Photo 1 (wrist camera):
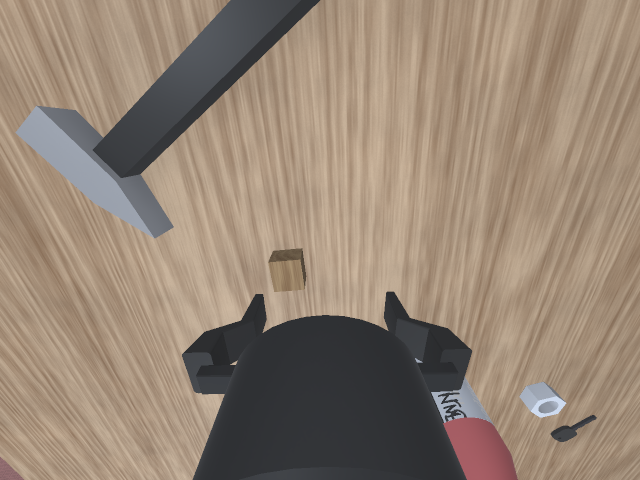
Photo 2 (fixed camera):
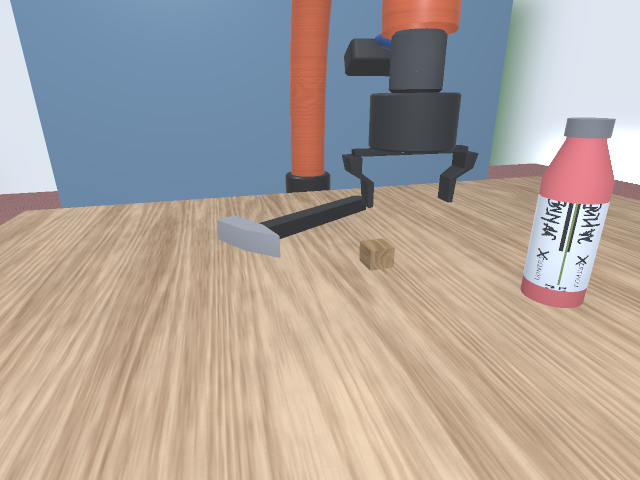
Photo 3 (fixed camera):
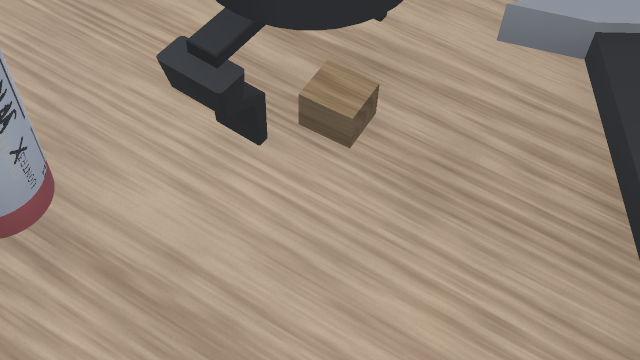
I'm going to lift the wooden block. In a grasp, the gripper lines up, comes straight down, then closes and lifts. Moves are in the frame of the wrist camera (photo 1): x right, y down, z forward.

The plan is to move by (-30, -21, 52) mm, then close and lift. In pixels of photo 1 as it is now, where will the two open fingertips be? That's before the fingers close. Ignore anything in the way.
(243, 266) and (333, 264)

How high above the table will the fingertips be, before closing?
7 mm

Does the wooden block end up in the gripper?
Yes
